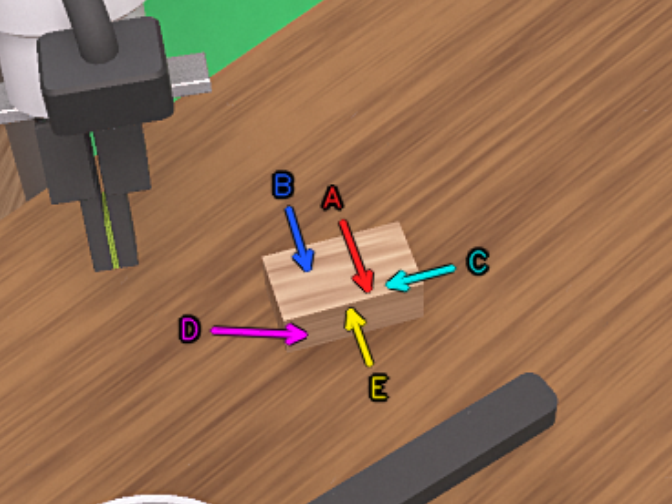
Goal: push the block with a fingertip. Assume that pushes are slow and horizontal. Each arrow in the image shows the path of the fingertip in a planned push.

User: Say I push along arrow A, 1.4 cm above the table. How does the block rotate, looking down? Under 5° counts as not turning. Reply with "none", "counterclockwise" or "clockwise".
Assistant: clockwise
